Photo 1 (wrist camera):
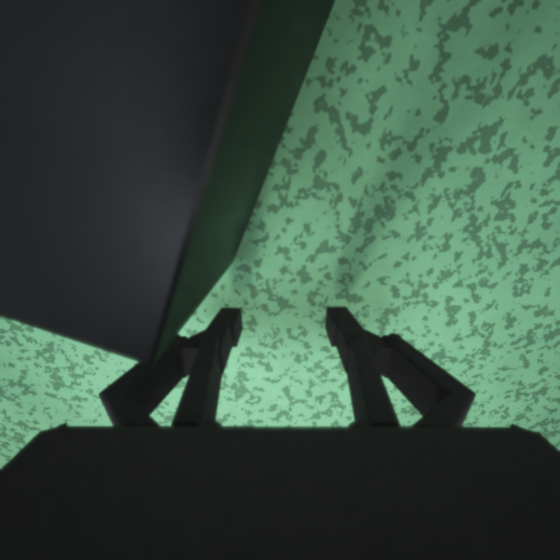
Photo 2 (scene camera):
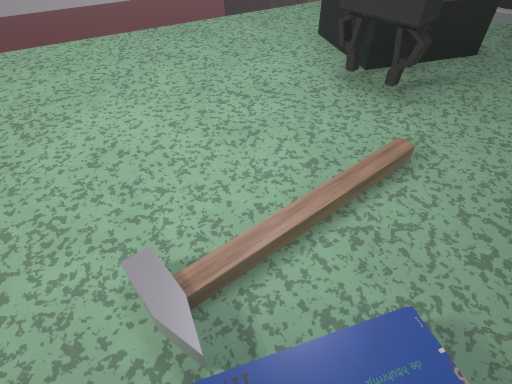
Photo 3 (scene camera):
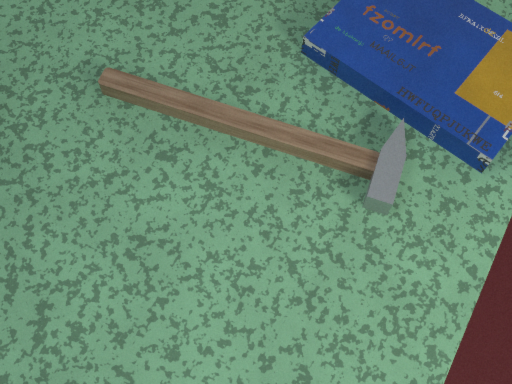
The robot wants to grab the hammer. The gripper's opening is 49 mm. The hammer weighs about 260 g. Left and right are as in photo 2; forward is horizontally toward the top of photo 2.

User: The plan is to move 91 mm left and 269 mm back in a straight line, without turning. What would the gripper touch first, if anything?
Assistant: The hammer
